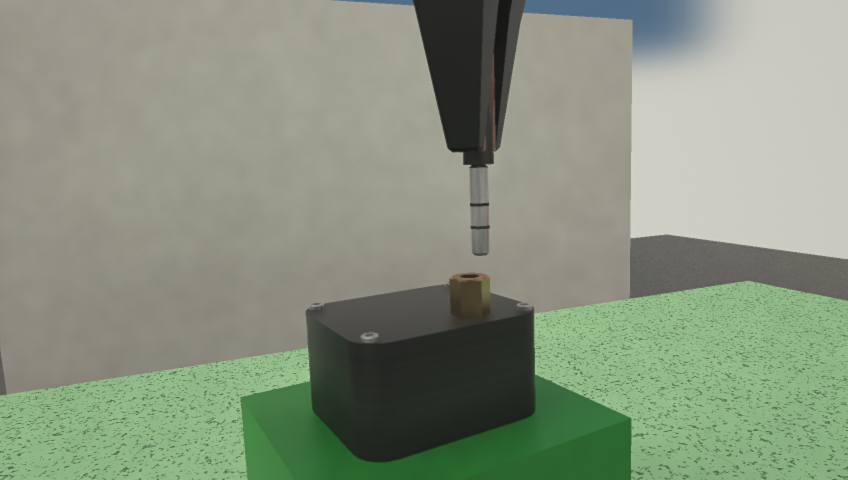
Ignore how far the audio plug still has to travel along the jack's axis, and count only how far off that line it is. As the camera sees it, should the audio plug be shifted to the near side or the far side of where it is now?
the far side
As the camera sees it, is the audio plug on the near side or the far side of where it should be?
the near side
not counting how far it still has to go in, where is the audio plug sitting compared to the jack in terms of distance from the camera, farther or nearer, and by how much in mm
nearer, 3.1 mm
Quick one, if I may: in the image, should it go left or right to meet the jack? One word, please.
left
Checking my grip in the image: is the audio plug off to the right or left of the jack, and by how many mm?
Right, 4.0 mm
